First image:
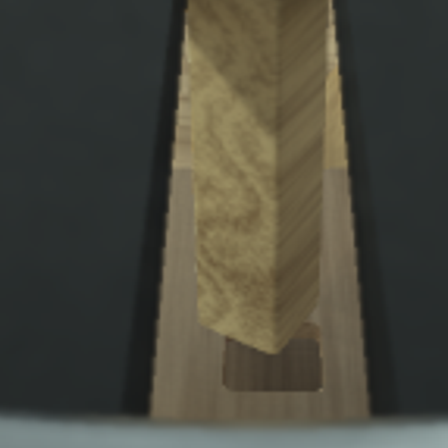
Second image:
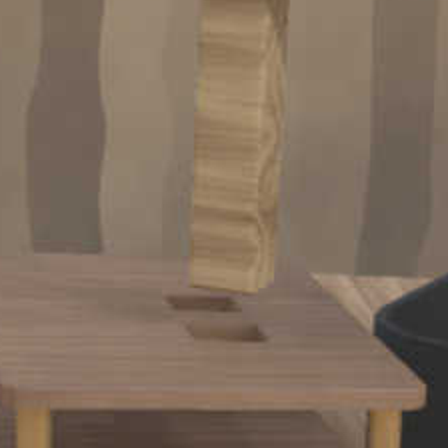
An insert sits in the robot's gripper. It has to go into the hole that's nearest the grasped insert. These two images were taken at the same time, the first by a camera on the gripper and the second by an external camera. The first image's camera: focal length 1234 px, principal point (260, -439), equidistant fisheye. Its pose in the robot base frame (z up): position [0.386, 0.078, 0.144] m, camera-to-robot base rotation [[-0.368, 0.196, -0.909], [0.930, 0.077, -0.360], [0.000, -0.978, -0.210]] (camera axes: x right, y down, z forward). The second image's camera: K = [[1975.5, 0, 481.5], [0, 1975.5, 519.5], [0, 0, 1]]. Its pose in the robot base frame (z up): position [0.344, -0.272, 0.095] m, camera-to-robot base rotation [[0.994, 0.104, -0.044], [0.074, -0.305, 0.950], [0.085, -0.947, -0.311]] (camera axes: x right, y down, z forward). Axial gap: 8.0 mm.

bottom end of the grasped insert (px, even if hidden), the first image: (259, 315)
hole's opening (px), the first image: (273, 355)
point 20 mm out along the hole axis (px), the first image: (274, 247)
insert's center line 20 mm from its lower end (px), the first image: (259, 199)
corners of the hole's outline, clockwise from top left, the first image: (226, 322), (319, 321), (323, 390), (223, 390)
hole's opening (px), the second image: (226, 332)
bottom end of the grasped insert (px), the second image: (231, 286)
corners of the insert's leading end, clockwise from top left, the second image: (192, 287), (214, 277), (269, 285), (249, 295)
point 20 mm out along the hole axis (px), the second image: (232, 210)
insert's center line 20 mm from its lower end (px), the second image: (237, 161)
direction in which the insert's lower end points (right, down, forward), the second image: [-0.09, 0.95, 0.31]
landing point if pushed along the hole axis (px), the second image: (229, 335)
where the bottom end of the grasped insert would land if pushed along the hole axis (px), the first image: (259, 356)
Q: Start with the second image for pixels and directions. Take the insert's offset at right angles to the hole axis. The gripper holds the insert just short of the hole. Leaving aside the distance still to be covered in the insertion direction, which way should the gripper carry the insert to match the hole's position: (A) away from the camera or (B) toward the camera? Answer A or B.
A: A
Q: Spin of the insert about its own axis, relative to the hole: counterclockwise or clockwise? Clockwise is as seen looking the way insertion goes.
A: clockwise
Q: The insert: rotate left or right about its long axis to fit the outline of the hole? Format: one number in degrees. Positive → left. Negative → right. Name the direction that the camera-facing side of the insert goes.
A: -31
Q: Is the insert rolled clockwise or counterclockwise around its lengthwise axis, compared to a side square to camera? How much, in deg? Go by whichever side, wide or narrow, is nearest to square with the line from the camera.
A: 20° clockwise
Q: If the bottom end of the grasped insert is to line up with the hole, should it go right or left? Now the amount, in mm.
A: 0.5 mm left
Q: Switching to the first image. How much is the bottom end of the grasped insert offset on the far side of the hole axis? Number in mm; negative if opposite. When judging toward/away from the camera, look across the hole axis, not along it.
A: -0.2
